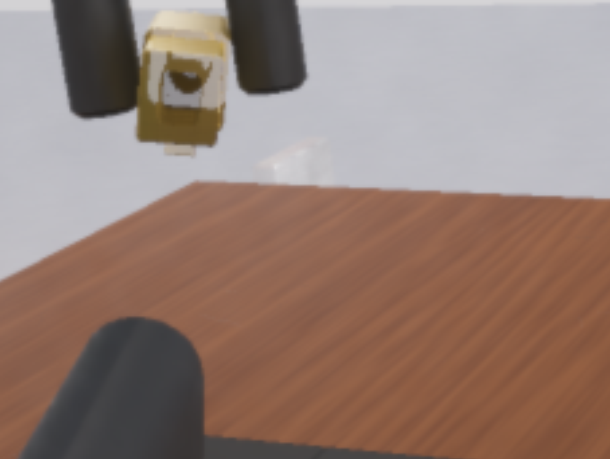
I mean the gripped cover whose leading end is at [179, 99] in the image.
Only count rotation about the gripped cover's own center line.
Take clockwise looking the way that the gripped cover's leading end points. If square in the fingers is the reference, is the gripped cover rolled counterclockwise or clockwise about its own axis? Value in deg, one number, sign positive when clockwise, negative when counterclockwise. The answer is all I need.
-13
